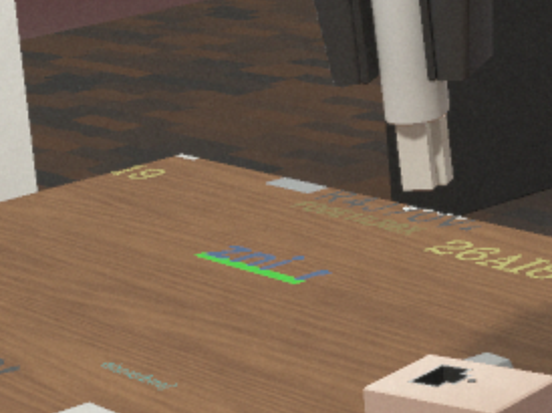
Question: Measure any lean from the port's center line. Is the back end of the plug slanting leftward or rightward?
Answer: It slants leftward.
